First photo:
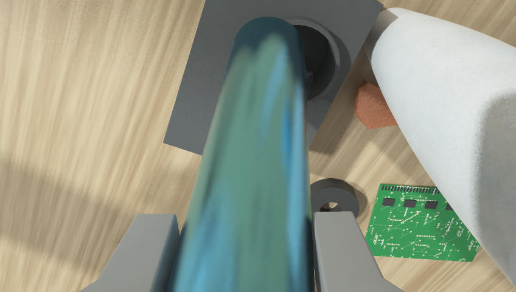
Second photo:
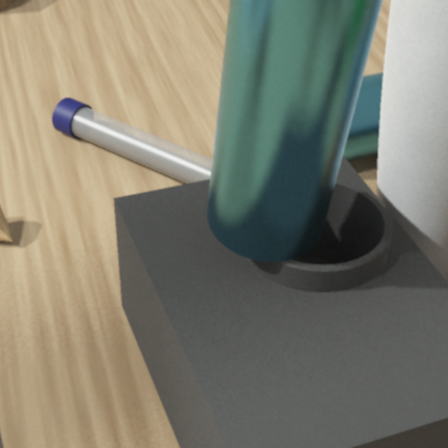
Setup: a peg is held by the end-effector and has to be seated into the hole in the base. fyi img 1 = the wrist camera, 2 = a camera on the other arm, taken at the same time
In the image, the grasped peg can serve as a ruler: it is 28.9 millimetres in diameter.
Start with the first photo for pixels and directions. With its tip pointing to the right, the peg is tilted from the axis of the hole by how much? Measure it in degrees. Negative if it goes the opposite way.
5
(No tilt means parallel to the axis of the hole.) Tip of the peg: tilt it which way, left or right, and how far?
5° to the left
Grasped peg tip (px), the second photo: (265, 216)
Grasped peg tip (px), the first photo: (268, 51)
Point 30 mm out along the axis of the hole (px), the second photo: (328, 116)
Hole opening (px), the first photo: (295, 66)
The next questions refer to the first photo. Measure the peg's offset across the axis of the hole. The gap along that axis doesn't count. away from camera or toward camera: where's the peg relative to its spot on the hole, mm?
toward camera, 8.4 mm
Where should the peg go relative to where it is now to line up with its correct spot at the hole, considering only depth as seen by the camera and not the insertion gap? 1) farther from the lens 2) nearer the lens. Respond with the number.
1
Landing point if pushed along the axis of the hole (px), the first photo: (268, 49)
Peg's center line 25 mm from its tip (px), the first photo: (264, 83)
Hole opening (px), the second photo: (316, 220)
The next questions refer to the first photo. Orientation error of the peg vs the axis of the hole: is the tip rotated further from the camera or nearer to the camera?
Nearer
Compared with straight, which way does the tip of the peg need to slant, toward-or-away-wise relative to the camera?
Away from the camera
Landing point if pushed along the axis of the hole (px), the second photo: (265, 225)
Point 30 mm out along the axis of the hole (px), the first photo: (300, 93)
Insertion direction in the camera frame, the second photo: [-0.04, 0.76, 0.64]
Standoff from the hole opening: 2.7 mm
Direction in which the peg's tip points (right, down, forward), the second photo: [-0.11, 0.65, 0.76]
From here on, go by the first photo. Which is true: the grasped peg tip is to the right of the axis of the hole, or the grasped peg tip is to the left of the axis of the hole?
Left
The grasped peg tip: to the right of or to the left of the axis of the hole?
Left
